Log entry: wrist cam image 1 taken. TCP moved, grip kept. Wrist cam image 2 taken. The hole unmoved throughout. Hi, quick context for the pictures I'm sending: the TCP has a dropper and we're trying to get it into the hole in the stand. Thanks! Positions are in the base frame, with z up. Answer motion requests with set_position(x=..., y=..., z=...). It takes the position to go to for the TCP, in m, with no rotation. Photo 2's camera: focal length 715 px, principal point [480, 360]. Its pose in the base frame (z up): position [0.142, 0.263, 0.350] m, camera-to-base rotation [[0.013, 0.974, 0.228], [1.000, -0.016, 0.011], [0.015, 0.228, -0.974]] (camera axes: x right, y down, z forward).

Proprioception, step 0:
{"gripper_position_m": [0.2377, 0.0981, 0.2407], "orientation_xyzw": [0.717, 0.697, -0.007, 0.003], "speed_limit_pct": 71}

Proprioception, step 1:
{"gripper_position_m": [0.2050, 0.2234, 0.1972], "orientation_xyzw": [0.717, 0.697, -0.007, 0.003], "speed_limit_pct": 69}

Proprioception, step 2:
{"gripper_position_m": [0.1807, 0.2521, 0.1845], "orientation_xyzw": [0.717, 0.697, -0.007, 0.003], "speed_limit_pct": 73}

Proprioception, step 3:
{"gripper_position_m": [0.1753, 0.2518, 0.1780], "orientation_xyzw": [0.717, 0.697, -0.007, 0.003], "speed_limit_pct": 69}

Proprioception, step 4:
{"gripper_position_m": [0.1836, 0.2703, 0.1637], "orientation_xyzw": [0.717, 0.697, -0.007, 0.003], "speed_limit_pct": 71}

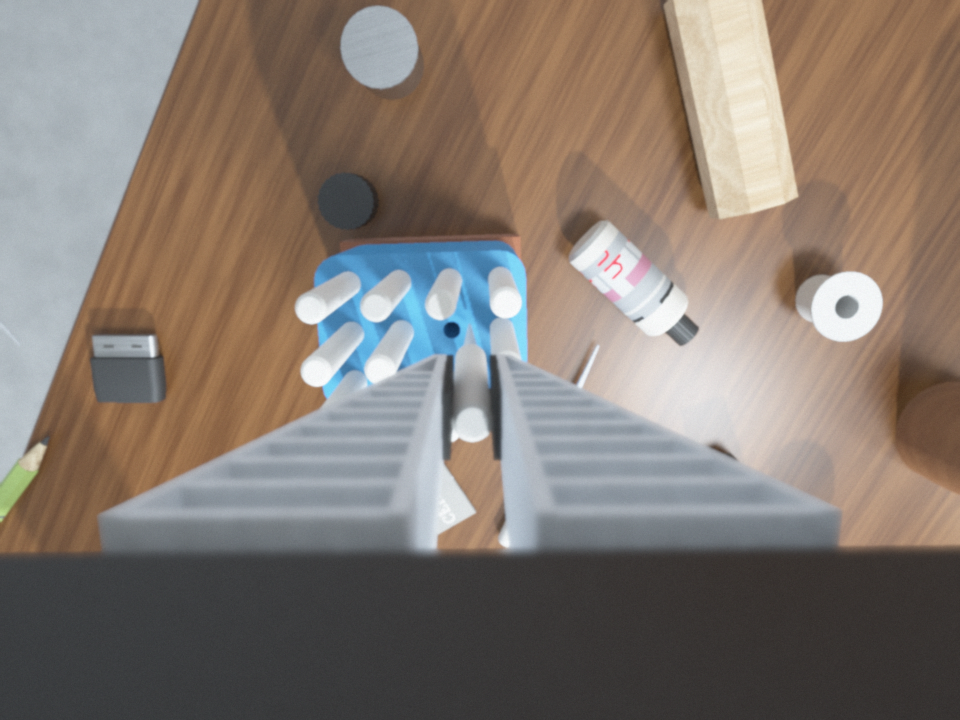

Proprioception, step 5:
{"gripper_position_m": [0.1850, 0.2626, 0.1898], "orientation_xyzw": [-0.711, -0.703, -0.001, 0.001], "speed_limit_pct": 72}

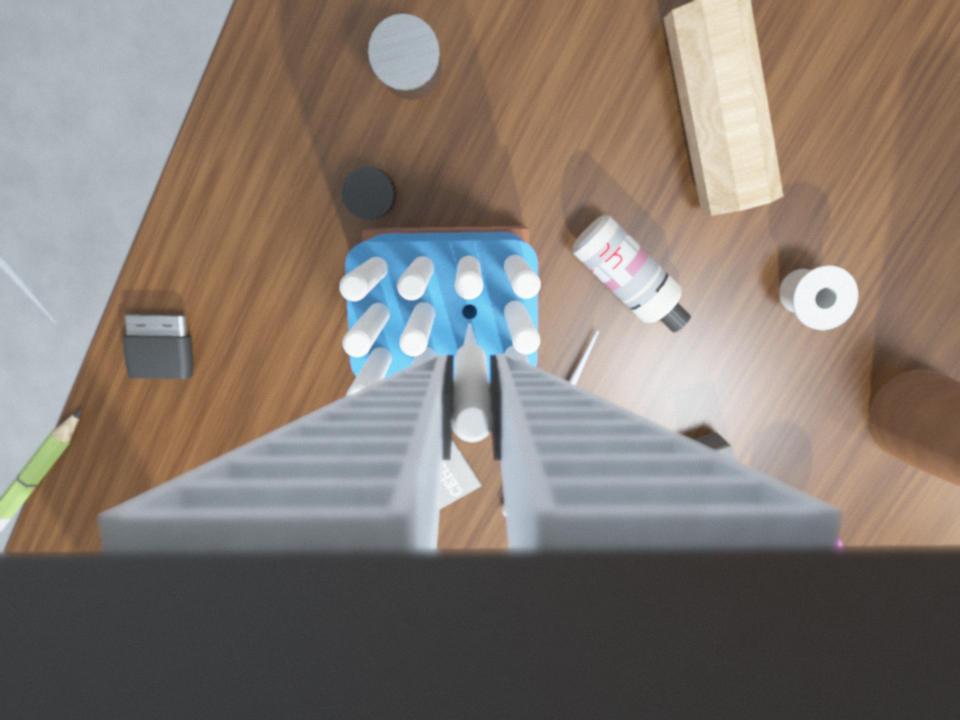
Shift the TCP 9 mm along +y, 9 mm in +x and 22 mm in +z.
set_position(x=0.1940, y=0.2716, z=0.2118)
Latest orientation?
[-0.711, -0.703, -0.001, 0.001]
